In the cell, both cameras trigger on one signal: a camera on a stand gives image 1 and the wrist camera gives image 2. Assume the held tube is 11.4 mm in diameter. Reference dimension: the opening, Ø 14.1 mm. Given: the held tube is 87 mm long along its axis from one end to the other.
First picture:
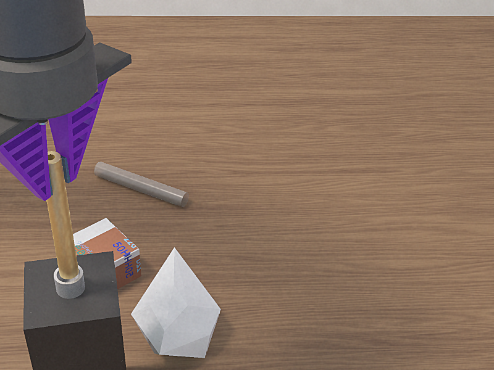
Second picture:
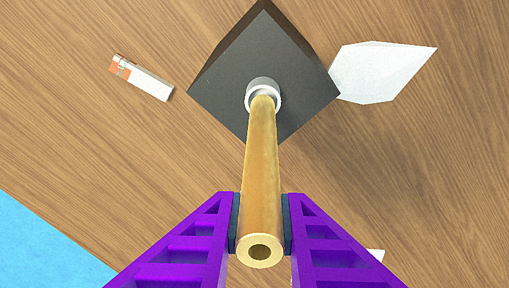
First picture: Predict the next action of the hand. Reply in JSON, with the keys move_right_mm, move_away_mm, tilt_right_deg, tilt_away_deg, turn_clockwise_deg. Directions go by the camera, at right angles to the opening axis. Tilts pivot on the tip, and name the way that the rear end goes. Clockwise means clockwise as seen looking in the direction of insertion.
{"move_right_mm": -0.6, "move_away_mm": 0.8, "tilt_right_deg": 0, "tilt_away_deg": 0, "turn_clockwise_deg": 0}
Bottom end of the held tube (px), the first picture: (69, 272)
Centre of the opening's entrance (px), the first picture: (68, 273)
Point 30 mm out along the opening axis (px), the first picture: (62, 237)
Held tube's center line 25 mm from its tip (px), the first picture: (64, 242)
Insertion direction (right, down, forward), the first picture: [-0.04, 0.77, 0.64]
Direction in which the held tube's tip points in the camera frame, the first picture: [-0.04, 0.77, 0.64]
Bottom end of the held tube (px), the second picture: (262, 105)
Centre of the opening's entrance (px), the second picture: (262, 102)
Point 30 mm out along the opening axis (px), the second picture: (262, 130)
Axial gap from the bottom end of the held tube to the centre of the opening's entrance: 1.9 mm
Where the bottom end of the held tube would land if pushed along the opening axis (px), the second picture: (262, 104)
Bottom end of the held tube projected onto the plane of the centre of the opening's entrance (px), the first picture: (69, 274)
